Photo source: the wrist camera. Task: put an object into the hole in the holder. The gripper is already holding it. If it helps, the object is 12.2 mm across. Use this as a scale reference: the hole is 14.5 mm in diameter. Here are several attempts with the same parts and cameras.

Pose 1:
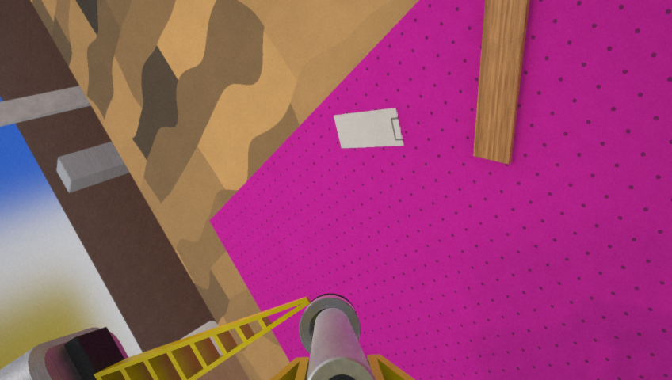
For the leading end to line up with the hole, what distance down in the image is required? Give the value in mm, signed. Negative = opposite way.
1.4
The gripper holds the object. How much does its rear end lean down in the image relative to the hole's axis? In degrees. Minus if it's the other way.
0
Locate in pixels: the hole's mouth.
[329, 329]
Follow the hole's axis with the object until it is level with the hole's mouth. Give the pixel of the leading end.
[332, 325]
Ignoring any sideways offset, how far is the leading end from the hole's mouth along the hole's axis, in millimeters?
Unclear when looking along the axis: probably 0 to 11 mm. A side view would help.

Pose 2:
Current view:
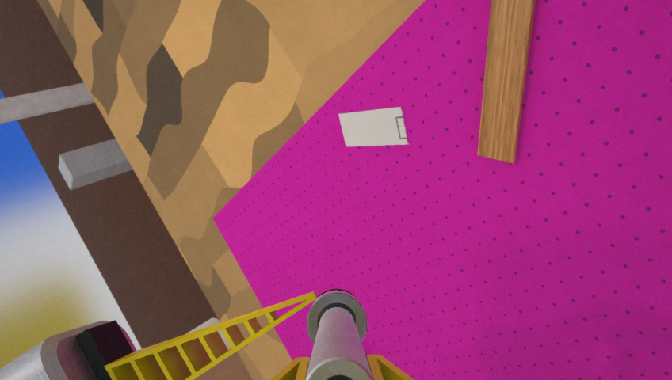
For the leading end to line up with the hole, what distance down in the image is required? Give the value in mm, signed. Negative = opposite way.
0.0
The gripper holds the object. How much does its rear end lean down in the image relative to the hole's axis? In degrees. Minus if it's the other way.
0
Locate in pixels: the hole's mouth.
[337, 323]
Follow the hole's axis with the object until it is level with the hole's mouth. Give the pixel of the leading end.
[337, 323]
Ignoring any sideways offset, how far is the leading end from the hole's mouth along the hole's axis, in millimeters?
Unclear when looking along the axis: probably 0 to 14 mm. A side view would help.

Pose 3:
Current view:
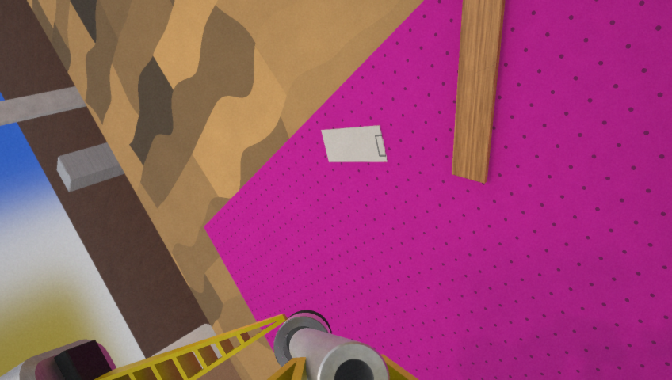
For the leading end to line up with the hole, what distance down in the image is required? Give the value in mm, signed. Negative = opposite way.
2.5
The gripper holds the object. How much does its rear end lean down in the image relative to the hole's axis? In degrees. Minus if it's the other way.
-6
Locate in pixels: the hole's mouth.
[302, 346]
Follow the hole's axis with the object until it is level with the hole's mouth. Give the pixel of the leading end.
[309, 339]
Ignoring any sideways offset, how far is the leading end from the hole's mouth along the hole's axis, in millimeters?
Unclear when looking along the axis: probably 6 to 25 mm. A side view would help.

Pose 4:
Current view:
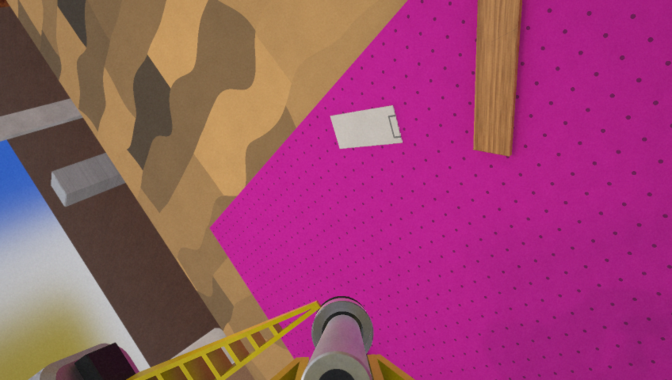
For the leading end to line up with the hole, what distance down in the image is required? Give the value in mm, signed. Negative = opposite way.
0.0
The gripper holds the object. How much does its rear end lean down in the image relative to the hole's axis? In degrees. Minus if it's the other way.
-2
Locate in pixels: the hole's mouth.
[342, 332]
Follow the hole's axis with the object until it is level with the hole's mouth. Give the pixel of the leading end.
[342, 332]
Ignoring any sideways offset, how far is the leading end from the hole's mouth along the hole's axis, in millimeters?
Unclear when looking along the axis: probably 0 to 10 mm. A side view would help.

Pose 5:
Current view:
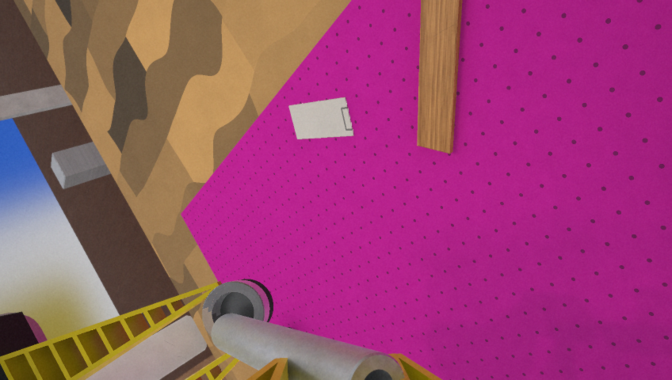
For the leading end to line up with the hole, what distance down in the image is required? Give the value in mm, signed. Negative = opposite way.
-5.4
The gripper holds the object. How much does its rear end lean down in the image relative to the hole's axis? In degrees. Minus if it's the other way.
-1
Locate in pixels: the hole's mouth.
[233, 313]
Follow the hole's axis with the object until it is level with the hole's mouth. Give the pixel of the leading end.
[233, 329]
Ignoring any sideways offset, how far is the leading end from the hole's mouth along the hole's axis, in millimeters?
Unclear when looking along the axis: probably 0 to 15 mm. A side view would help.

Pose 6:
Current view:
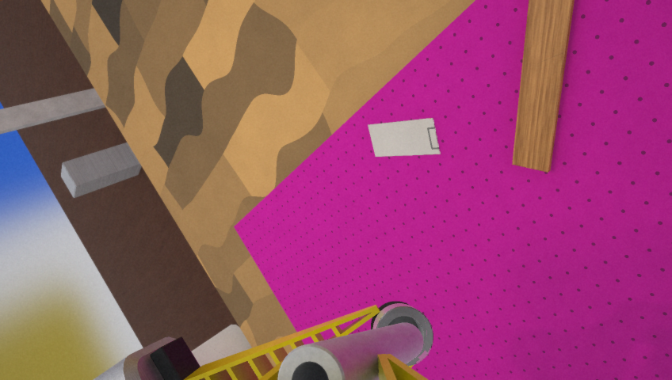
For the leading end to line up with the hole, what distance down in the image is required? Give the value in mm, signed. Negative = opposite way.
0.8
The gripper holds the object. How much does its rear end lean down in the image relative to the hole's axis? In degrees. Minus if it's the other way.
-4
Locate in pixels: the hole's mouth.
[404, 336]
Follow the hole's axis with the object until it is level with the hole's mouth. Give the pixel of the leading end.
[398, 333]
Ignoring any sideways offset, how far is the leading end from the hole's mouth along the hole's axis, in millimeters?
Unclear when looking along the axis: probably 7 to 27 mm. A side view would help.

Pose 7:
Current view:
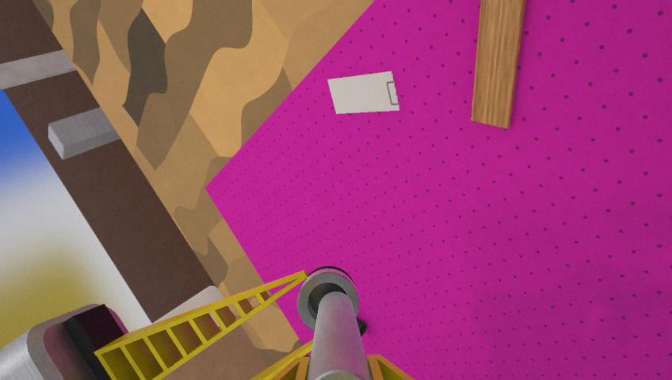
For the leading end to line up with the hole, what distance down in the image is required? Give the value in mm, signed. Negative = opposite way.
-2.0
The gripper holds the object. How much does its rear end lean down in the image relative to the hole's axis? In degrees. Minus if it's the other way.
0
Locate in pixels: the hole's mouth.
[328, 303]
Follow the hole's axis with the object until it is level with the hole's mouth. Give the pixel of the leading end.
[335, 309]
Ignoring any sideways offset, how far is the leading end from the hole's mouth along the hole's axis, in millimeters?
Unclear when looking along the axis: probably 0 to 9 mm. A side view would help.

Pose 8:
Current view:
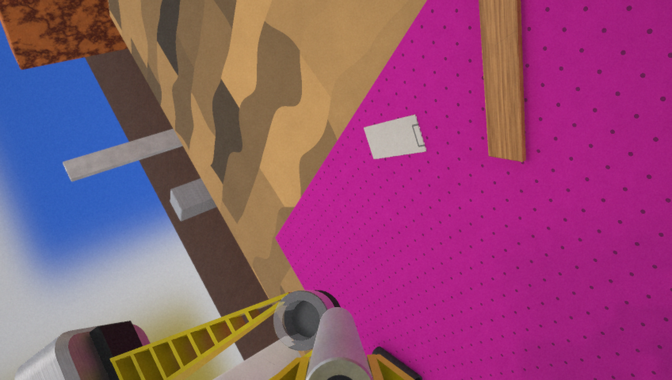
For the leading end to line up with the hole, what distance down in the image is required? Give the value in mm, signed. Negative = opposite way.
-0.8
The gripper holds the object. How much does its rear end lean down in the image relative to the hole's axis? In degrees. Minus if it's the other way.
3
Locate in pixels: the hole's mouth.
[300, 320]
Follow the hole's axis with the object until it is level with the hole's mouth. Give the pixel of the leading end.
[341, 323]
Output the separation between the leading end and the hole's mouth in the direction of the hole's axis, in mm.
7.4 mm
